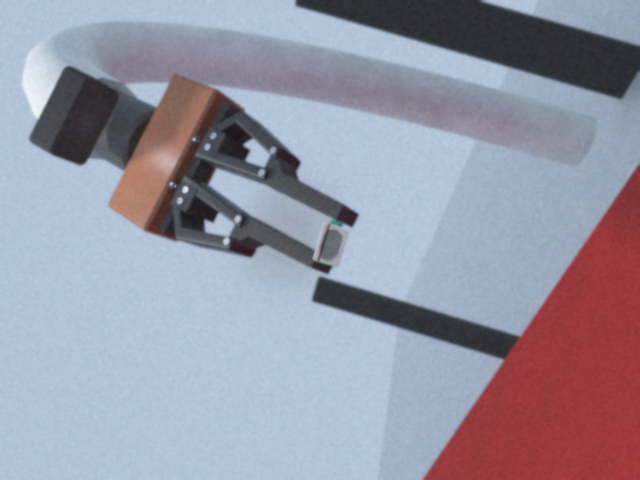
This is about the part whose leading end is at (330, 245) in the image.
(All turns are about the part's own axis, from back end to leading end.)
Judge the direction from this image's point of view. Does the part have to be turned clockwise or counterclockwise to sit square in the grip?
Clockwise

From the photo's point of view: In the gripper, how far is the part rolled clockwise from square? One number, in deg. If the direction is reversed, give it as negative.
-11

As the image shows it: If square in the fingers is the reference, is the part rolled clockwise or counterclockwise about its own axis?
Counterclockwise

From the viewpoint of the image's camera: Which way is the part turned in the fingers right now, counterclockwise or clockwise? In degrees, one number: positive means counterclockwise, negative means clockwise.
+11
